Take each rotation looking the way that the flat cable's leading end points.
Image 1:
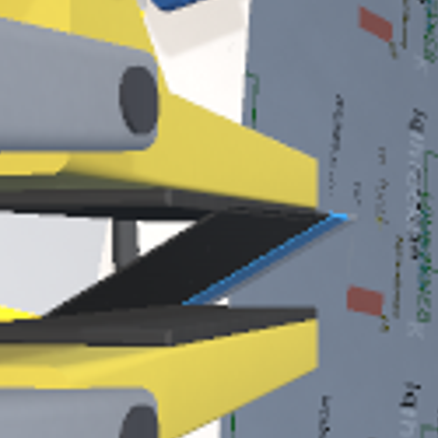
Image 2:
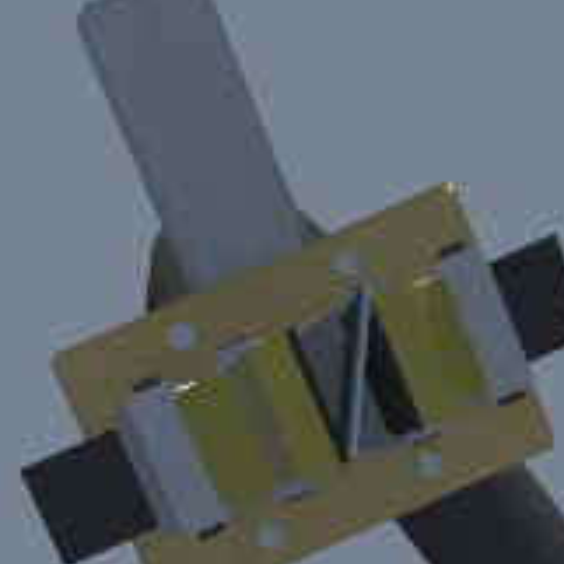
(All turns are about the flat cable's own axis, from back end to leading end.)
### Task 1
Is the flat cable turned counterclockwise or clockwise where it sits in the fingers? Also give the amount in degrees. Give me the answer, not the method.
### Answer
counterclockwise, 29°
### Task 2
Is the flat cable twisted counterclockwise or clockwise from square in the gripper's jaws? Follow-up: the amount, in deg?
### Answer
counterclockwise, 29°
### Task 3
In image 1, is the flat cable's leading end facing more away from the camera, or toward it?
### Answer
away
